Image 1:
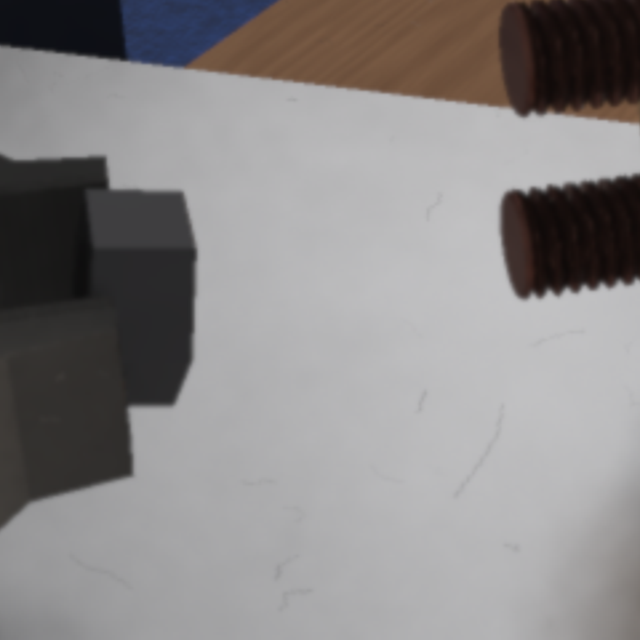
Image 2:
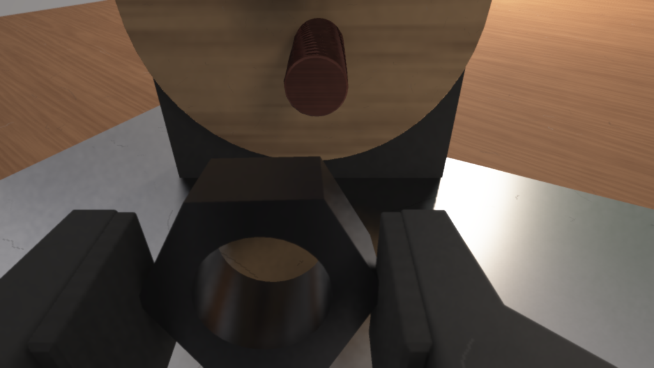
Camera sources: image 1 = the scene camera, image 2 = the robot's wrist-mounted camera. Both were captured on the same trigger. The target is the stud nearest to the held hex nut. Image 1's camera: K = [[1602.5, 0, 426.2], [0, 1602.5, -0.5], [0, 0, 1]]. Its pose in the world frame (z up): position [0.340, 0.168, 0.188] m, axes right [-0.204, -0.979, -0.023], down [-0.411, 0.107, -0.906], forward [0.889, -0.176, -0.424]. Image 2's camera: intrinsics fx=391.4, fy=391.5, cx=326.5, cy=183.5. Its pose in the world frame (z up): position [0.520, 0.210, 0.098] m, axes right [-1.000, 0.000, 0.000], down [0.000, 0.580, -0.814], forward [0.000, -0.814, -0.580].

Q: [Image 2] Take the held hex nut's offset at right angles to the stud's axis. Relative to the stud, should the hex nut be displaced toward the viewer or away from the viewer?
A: Toward the viewer

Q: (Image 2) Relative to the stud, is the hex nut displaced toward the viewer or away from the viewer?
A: Away from the viewer

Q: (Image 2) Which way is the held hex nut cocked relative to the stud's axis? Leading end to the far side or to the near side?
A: far side

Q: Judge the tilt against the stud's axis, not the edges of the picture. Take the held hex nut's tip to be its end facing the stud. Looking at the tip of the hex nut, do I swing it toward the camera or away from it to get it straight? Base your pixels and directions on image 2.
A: Toward

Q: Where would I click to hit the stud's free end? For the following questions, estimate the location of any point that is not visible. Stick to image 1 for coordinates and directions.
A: (512, 245)

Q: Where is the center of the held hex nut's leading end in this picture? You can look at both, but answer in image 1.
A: (179, 297)

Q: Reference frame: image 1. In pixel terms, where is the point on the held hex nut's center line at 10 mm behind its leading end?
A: (107, 297)

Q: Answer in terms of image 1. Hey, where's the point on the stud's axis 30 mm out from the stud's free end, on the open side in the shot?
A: (299, 275)

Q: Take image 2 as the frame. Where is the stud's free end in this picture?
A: (316, 88)

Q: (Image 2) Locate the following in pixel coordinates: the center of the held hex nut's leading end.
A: (271, 236)

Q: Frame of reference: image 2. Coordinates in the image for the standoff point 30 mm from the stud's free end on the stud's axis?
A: (312, 152)

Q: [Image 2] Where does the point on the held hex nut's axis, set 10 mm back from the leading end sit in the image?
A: (265, 278)

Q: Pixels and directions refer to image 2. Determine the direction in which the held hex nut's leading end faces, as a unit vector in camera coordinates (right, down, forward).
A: [-0.05, -0.41, 0.91]

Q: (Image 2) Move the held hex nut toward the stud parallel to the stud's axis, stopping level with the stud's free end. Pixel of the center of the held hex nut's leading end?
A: (293, 107)

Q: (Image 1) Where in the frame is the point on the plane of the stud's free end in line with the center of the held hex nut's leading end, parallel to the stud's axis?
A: (502, 252)
